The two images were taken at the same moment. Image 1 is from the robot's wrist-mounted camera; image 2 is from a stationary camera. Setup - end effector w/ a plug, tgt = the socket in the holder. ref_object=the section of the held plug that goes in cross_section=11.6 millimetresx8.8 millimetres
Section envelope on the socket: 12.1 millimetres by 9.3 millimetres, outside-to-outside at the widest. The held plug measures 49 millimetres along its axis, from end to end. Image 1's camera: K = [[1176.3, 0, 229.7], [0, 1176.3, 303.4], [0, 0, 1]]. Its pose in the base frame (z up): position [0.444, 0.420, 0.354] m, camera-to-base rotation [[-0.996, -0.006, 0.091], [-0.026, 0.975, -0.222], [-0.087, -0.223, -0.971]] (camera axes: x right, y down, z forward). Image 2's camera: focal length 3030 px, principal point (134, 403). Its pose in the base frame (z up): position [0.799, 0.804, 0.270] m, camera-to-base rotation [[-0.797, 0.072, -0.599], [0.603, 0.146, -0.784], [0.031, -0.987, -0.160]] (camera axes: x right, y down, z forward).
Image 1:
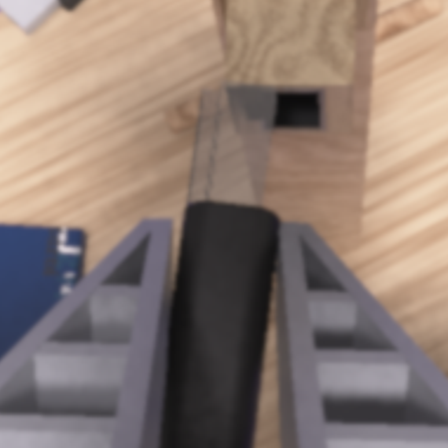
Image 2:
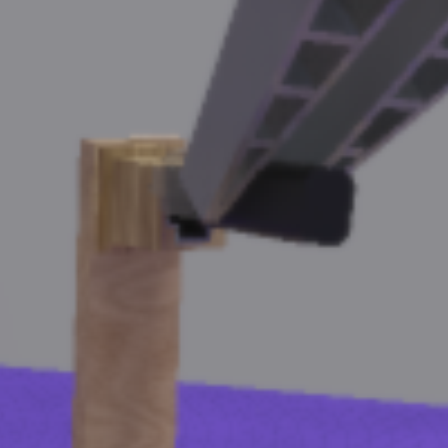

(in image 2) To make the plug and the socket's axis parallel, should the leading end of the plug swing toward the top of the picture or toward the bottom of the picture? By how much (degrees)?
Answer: down, 1°

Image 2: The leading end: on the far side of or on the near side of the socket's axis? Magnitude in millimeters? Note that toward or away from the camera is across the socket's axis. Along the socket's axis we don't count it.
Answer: near side, 6 mm

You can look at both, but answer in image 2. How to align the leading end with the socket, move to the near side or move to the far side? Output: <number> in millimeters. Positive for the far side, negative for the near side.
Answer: 6

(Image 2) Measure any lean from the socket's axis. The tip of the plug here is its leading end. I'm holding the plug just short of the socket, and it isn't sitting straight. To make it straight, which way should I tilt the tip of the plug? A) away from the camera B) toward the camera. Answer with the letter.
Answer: B

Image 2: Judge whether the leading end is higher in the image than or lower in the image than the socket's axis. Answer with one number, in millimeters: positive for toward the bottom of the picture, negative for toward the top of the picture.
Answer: -4

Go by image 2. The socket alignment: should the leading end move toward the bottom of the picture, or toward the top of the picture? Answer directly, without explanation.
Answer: down

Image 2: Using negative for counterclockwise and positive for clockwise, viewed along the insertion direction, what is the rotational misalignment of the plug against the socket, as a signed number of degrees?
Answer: +6°
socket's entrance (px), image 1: (291, 110)
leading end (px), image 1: (247, 100)
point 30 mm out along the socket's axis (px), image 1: (288, 347)
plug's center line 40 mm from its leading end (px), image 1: (206, 428)
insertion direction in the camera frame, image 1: [0.03, -0.97, 0.22]
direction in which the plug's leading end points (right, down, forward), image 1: [0.12, -0.97, 0.21]
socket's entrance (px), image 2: (194, 207)
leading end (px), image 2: (176, 182)
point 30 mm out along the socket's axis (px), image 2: (298, 223)
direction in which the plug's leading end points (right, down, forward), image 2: [-0.52, -0.15, 0.84]
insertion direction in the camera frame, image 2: [-0.60, -0.15, 0.78]
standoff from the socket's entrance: 1 mm
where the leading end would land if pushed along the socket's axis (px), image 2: (173, 181)
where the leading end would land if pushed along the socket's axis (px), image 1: (247, 95)

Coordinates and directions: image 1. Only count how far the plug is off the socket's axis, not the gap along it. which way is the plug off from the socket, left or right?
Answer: left

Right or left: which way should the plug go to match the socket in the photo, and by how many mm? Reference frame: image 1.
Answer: Right, 5 mm
